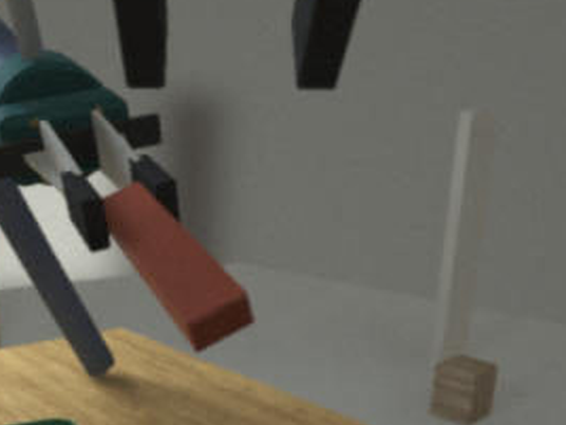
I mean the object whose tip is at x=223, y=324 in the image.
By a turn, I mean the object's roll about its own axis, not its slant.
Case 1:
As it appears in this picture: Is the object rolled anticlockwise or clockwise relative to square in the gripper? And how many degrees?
anticlockwise, 12 degrees
